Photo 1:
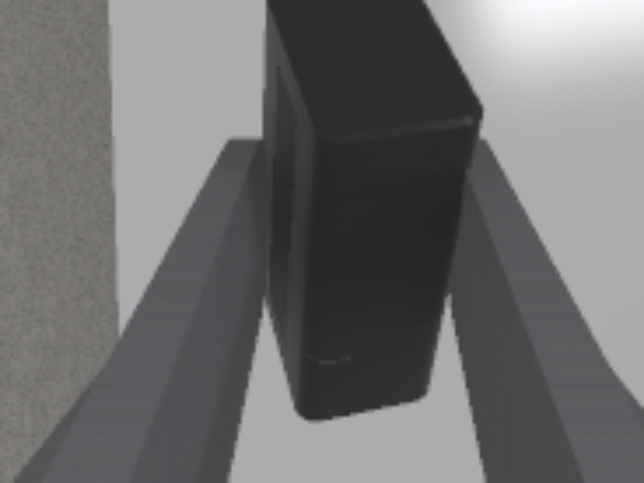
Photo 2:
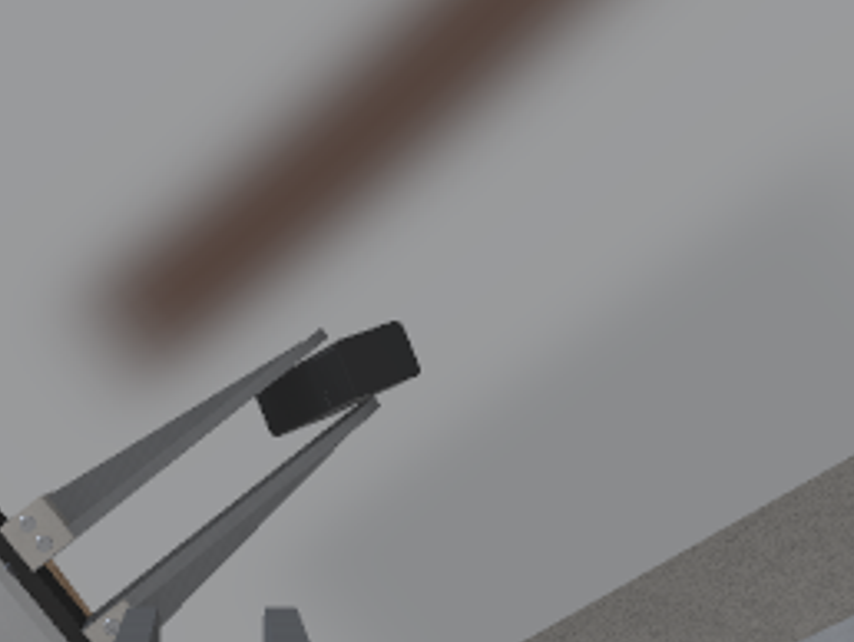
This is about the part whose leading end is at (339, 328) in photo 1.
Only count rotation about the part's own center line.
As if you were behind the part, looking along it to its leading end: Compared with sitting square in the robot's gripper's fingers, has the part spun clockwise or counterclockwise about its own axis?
Counterclockwise
